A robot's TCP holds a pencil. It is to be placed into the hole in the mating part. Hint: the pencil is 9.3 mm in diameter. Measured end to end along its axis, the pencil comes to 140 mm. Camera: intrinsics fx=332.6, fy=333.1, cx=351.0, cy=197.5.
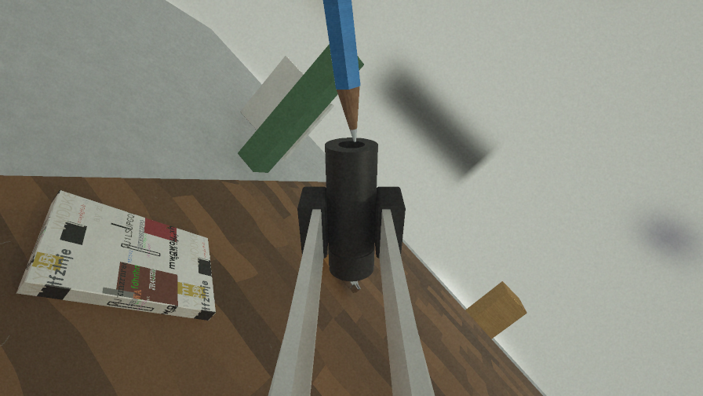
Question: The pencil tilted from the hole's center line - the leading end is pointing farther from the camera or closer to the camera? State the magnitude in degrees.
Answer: 7° farther

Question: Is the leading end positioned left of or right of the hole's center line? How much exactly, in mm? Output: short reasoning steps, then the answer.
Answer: Leading end at [354, 141], hole at [351, 144]
Gap along the axis ≈ 1.4 mm
Pushed straight in, it lands at [354, 145]
Its miss has a component of 3.4 px right
Scale that way ≈ 2.73 px/mm
Offset = 3.4 / 2.73 = 1.2 mm
Answer: 1.2 mm right

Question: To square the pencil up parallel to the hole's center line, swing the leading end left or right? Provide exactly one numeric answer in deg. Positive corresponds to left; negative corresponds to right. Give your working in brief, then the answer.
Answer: Leading end at [354, 141]
30 mm back along its center line: [343, 52]
If it were straight, that would be at [355, 50]
The difference has a component of 11.5 px left
At about 3.13 px/mm, that's 11.5 / 3.13 = 3.7 mm
Its tail end leans asin(3.7 / 30) = 7° that way, so its leading end points right
Answer: 7

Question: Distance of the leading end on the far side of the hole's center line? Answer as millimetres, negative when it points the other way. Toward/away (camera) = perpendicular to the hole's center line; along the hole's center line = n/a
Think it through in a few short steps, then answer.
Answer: Leading end at [354, 141], hole at [351, 144]
Gap along the axis ≈ 1.4 mm
Pushed straight in, it lands at [354, 145]
Its miss has a component of 0.7 px closer to the camera
Scale that way ≈ 0.76 px/mm
Offset = 0.7 / 0.76 = 0.9 mm
Answer: -0.9
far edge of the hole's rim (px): [351, 140]
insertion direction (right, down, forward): [0.00, 0.91, 0.42]
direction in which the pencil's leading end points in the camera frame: [0.12, 0.84, 0.53]
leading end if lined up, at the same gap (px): [351, 140]
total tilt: 10°
